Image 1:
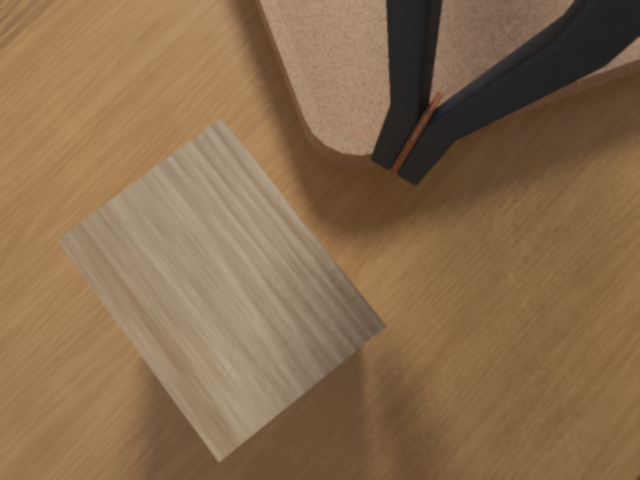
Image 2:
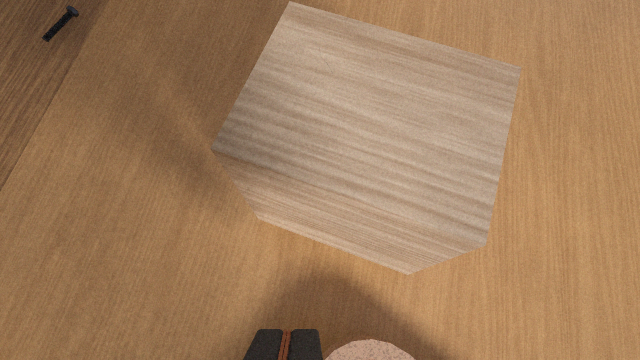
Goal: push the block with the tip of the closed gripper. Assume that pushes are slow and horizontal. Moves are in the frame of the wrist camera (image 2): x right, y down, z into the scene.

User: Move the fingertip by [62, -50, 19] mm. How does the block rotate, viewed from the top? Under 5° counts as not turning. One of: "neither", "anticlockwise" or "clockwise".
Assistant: anticlockwise
